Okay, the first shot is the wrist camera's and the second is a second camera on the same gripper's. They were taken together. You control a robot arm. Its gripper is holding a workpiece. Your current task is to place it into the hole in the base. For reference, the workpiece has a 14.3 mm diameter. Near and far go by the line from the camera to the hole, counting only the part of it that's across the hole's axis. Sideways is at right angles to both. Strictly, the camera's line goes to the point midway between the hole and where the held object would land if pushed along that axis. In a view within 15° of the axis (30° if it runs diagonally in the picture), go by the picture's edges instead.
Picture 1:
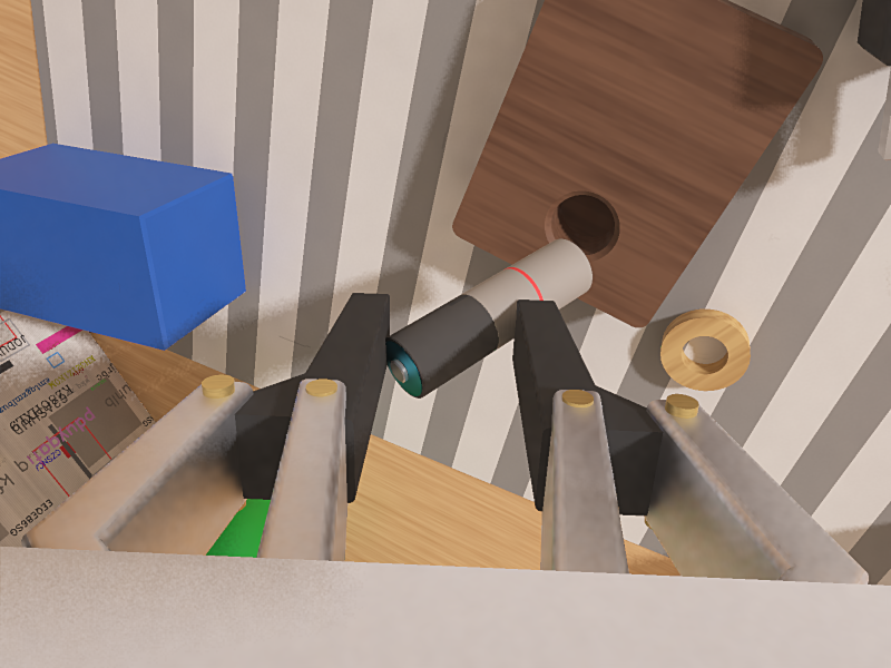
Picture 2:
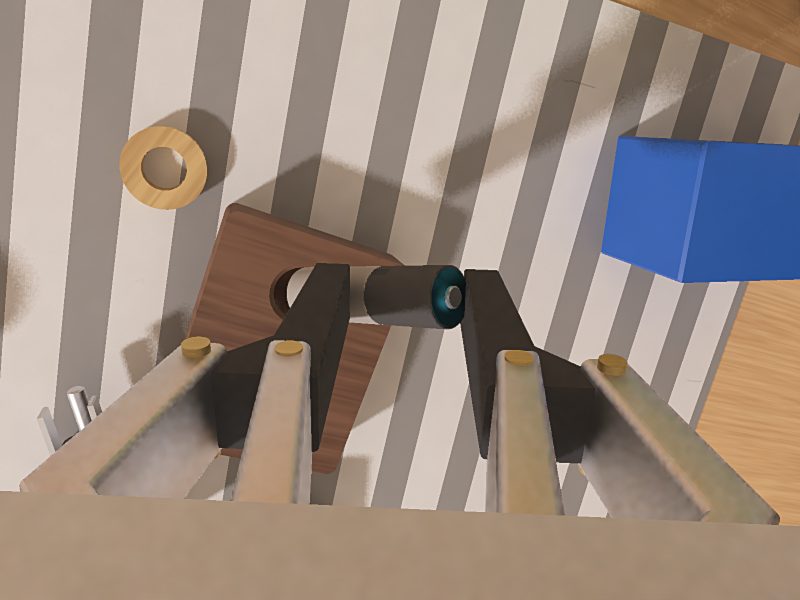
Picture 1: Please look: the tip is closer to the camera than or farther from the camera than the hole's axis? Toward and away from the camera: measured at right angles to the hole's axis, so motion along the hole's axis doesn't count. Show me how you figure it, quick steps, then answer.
Picture 1: tip at [570, 266], hole at [581, 227]
Picture 2: tip at [307, 293], hole at [301, 294]
Let g be the gap along the axis, d the offset away from picture 1's camera, and s the offset to the right in picture 1
s ≈ 1.6 mm
In picture 1 it looks 9.2 mm out along the axis: 0.37 g + 0.93 d - 0.01 s = 9.2
In picture 2 it looks 0.3 mm out along the axis: 0.31 g - 0.72 d - 0.62 s = 0.3
Solving: g = 14.1 mm, d = 4.3 mm
So: Farther
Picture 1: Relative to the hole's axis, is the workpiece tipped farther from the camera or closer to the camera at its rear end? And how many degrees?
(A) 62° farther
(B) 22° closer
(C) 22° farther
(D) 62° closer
C
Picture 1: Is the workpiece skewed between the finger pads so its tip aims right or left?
Right
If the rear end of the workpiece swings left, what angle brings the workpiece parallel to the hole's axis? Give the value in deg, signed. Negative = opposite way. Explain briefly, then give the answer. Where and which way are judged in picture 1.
Tip at [570, 266]
50 mm back along its center line: [401, 369]
If it were straight, that would be at [518, 375]
The difference has a component of 113.7 px left
At about 5.26 px/mm, that's 113.7 / 5.26 = 21.6 mm
Its rear end leans asin(21.6 / 50) = 26° that way, so its tip points right
So: -26
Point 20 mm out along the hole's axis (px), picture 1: [566, 257]
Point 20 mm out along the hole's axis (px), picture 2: [311, 315]
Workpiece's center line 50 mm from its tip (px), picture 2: [450, 297]
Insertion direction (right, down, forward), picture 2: [-0.28, -0.29, 0.92]
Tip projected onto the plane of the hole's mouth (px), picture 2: [300, 280]
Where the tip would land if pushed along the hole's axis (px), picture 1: [580, 244]
